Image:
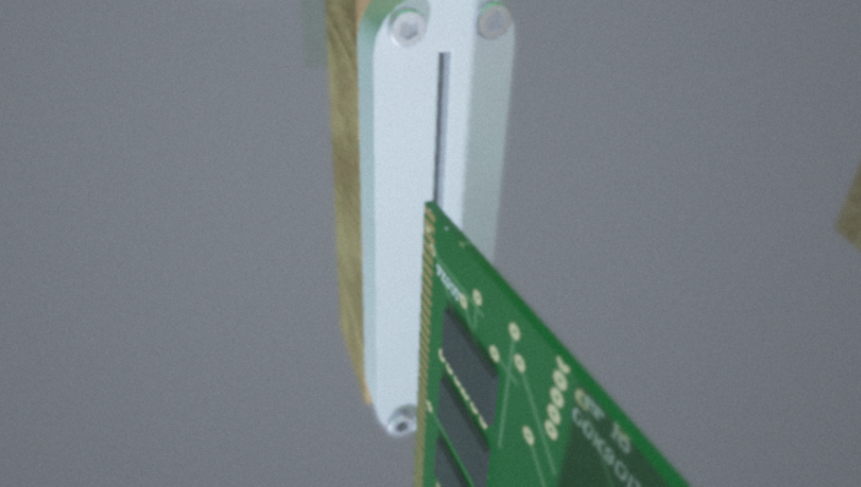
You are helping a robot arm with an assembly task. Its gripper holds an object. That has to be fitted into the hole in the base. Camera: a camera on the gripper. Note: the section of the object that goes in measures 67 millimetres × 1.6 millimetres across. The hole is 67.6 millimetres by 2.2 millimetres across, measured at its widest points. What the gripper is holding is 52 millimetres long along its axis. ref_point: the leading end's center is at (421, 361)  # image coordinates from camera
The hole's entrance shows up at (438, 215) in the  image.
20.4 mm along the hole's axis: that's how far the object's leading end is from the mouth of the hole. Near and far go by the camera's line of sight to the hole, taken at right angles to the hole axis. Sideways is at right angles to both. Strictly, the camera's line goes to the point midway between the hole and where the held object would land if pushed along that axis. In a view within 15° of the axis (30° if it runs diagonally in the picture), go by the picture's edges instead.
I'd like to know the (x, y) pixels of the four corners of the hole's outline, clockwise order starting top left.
(440, 57), (451, 55), (437, 338), (428, 339)

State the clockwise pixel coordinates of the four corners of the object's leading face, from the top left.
(423, 208), (432, 206), (420, 477), (413, 480)

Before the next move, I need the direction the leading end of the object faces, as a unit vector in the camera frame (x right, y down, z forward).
[-0.34, -0.40, 0.85]

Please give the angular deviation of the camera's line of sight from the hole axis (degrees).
40°

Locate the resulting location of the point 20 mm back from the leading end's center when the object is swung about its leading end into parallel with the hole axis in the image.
(468, 462)

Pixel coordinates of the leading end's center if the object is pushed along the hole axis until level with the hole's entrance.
(387, 288)

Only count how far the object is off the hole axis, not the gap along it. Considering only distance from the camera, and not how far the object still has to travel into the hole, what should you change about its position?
Move it closer to the camera

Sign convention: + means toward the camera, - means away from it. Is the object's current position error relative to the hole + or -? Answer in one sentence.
The error is -.

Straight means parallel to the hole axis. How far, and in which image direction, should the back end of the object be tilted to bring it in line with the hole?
4° to the left

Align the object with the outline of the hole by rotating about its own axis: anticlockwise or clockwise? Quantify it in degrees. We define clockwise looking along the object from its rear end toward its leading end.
0°

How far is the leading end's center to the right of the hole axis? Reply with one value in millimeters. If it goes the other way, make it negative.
-16

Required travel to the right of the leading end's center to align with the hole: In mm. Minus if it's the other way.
16
